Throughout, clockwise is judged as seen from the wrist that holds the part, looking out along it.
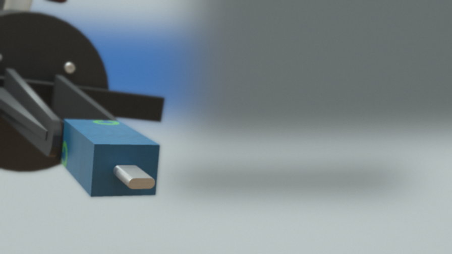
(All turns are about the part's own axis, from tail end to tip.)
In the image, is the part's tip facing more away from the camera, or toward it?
Toward
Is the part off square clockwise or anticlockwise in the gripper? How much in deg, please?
4° clockwise
